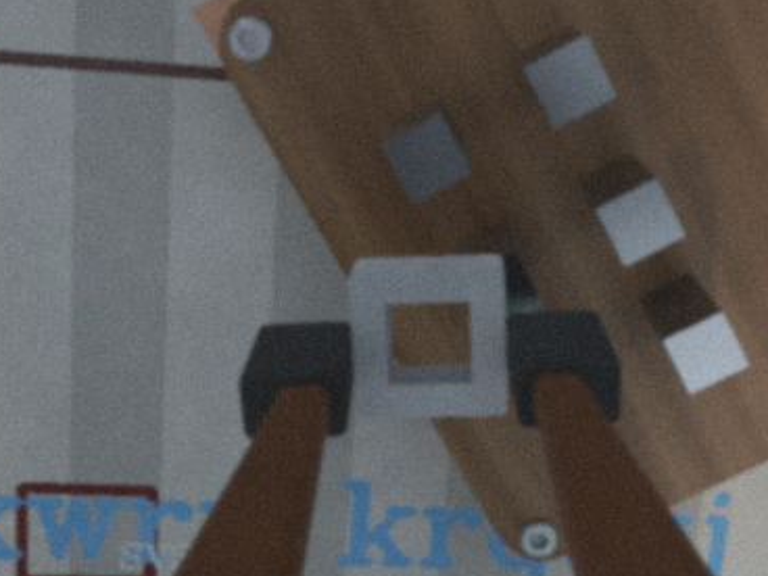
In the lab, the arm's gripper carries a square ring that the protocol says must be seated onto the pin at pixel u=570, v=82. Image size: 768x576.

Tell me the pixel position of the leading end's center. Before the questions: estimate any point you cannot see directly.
(431, 327)

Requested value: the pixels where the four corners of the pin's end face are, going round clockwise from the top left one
(523, 68), (586, 34), (616, 96), (554, 129)

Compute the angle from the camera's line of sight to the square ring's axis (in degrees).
16°

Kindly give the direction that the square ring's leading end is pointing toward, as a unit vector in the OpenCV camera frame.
[0.04, -0.20, 0.98]

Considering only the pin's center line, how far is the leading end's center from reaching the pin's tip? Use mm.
Unclear from nearly end-on: about 0 to 10 mm. A side view would help.

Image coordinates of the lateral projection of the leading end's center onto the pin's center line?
(578, 89)

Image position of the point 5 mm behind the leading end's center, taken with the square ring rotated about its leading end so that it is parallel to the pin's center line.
(431, 341)

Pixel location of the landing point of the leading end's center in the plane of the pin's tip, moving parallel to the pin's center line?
(432, 308)

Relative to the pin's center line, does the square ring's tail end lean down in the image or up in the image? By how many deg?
up, 4°

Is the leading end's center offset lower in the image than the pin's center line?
yes

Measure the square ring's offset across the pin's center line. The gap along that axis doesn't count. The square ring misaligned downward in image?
Yes

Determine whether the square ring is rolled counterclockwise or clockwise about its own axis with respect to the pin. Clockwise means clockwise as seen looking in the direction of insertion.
clockwise

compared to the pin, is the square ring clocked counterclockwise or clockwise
clockwise

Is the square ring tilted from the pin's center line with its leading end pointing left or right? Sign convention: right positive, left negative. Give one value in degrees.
2
